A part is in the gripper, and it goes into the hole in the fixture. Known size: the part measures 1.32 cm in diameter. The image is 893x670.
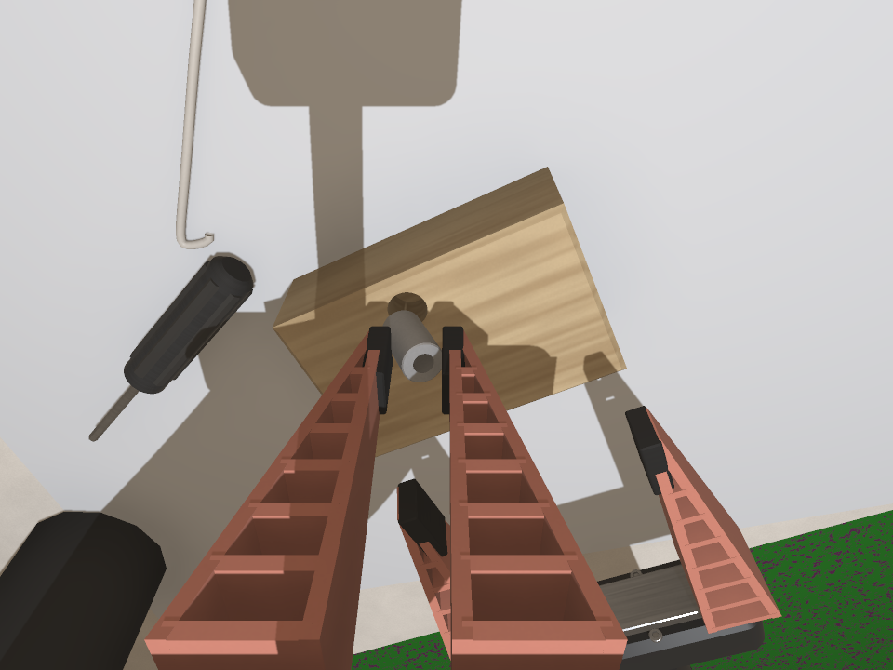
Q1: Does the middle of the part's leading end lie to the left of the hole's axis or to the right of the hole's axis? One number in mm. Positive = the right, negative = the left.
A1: -1.3
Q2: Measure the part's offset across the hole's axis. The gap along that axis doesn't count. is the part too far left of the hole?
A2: yes
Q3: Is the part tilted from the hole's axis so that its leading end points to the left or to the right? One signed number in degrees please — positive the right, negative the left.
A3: -18.7
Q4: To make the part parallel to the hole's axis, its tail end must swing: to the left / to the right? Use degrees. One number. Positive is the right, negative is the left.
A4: -18.7
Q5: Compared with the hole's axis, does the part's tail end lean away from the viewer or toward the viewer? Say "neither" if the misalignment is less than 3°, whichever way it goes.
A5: Toward
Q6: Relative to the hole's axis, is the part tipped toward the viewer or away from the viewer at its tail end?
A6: Toward
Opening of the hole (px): [407, 309]
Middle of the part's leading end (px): [401, 328]
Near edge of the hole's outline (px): [409, 292]
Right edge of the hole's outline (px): [427, 312]
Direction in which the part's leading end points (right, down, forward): [-0.33, -0.44, 0.83]
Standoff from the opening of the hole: 12.3 mm
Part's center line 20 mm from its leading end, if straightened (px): [397, 365]
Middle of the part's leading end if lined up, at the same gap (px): [405, 329]
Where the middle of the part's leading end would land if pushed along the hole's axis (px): [403, 309]
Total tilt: 20.2°
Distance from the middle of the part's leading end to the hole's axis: 1.3 mm
